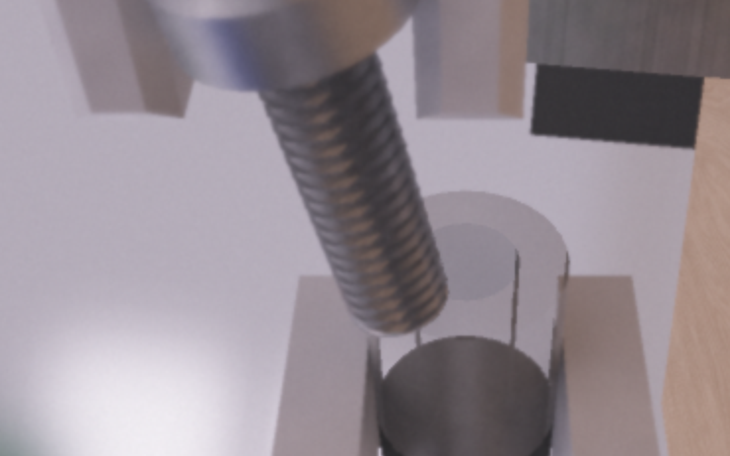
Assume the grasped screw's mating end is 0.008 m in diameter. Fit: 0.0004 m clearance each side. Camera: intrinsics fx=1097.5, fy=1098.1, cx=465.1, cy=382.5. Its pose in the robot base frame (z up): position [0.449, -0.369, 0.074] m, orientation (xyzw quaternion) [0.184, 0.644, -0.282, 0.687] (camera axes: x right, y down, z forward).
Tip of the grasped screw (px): (399, 301)
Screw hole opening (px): (465, 260)
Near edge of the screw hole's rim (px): (467, 300)
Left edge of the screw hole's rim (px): (411, 262)
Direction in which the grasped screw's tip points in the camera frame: [0.20, 0.62, 0.76]
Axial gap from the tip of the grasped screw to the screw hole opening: 2 mm
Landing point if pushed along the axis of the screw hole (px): (400, 315)
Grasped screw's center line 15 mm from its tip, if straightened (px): (389, 145)
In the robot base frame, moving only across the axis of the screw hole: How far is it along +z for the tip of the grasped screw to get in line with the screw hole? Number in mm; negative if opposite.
-4
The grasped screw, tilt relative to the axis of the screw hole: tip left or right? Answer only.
Right
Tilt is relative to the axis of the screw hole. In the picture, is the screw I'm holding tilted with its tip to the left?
No
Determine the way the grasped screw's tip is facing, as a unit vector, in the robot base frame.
[0.98, -0.02, -0.18]
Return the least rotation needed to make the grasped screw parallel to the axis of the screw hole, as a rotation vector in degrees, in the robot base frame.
[0, -11, 1]
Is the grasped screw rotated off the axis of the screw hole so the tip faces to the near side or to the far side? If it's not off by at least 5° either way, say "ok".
ok
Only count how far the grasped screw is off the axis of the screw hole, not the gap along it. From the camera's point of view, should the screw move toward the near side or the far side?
Toward the far side.
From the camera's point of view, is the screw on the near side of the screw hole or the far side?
The near side.
